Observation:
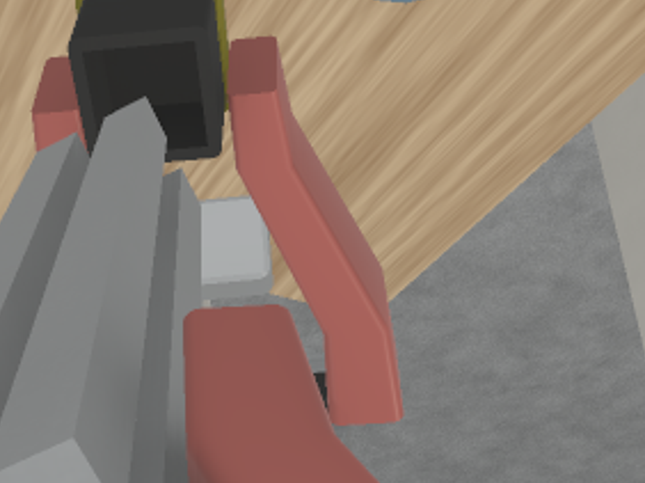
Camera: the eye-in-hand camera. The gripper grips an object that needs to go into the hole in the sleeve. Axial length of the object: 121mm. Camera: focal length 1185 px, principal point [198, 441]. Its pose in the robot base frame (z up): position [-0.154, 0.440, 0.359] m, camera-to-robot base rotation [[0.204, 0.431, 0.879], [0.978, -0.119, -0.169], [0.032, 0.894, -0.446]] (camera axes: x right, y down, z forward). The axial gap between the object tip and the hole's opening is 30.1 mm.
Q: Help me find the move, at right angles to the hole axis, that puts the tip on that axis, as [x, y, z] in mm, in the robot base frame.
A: [0.3, 1.8, 0.1]
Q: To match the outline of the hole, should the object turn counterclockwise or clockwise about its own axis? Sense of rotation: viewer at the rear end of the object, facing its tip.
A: clockwise
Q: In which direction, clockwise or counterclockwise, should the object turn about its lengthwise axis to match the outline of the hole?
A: clockwise
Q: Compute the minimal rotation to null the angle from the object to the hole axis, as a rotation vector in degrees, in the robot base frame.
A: [5, 13, 2]
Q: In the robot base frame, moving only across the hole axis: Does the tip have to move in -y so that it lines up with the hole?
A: no
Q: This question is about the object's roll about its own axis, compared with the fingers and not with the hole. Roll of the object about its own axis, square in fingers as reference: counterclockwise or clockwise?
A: counterclockwise
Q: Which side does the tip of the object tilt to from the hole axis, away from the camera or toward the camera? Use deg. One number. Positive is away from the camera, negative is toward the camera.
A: 14
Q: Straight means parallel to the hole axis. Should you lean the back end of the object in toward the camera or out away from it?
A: away
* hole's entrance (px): [146, 100]
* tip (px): [119, 179]
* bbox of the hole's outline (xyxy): [81, 40, 208, 155]
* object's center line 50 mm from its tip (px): [96, 280]
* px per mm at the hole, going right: 5.5
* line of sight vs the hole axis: 25°
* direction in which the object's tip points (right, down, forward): [0.00, -0.45, 0.89]
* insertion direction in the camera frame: [0.05, -0.65, 0.76]
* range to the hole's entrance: 22.6 cm
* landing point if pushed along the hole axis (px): [136, 100]
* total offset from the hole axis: 1.8 mm
